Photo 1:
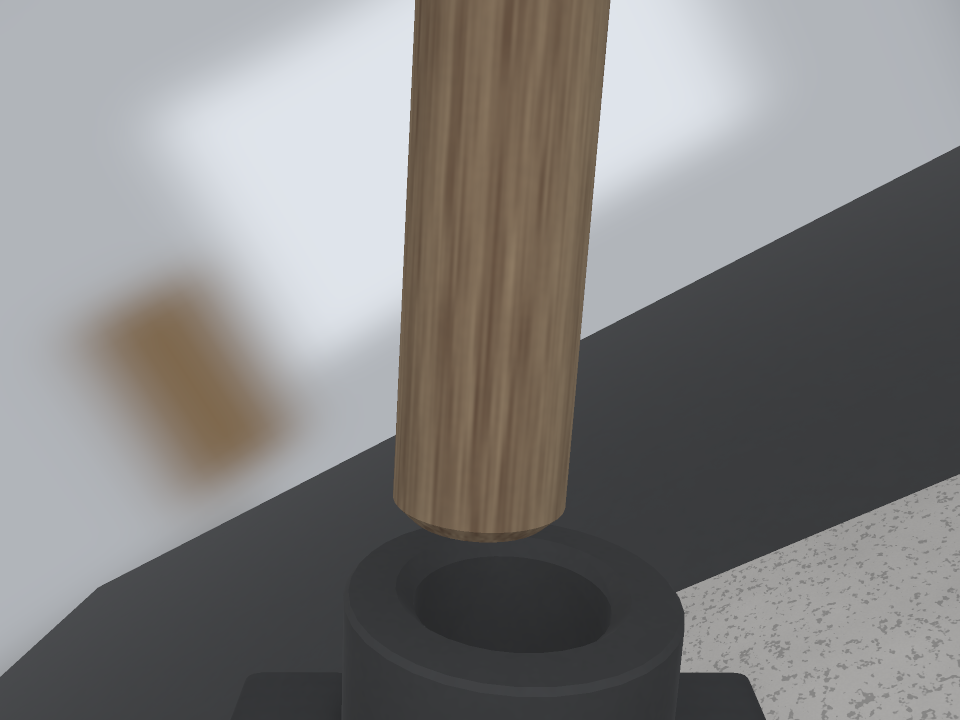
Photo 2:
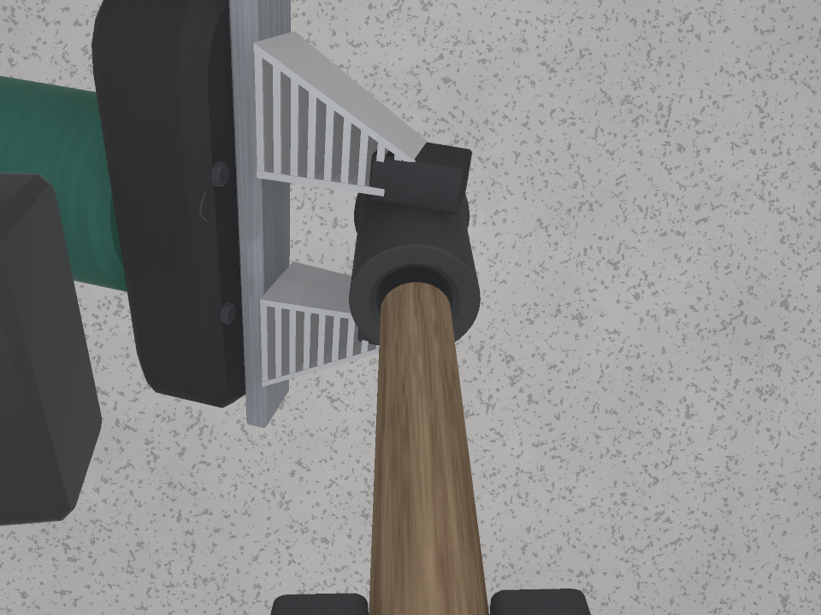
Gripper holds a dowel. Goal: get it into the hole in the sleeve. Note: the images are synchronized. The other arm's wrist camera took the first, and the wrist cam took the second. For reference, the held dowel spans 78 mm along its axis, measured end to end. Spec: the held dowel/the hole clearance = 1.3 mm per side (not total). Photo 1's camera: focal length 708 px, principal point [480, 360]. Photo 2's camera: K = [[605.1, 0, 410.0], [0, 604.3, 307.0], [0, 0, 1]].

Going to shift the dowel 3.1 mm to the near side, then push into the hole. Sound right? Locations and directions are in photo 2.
No. That move goes the wrong way. Move the dowel 3.1 mm to the far side. Then slide it straight in.
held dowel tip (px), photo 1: [478, 512]
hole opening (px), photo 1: [512, 584]
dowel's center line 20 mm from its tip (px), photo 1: [495, 258]
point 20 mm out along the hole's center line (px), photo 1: [527, 341]
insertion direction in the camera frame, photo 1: [-0.05, 0.98, 0.18]
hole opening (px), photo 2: [414, 303]
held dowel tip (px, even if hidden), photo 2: [415, 307]
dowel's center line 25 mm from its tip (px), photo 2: [419, 397]
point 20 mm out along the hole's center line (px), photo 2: [416, 365]
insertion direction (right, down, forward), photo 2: [-0.01, -0.56, 0.83]
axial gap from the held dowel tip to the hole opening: 6.2 mm
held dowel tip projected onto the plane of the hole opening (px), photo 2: [414, 290]
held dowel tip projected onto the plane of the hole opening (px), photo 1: [474, 585]
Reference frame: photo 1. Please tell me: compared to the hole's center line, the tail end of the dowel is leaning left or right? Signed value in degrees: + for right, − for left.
1
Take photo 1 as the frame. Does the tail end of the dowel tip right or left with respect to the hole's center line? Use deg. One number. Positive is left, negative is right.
-1
